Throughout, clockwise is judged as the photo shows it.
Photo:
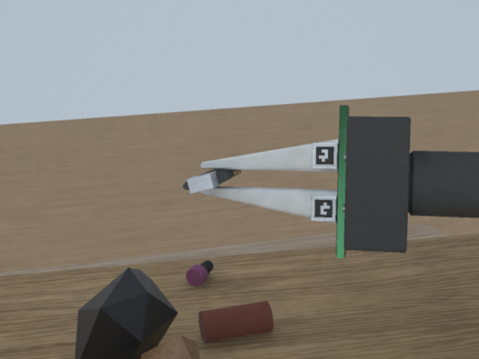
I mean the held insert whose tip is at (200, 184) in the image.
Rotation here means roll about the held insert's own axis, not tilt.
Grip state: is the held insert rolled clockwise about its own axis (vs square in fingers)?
No
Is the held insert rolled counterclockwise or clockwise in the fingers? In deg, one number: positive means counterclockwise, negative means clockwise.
15
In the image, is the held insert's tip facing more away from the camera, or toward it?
Toward
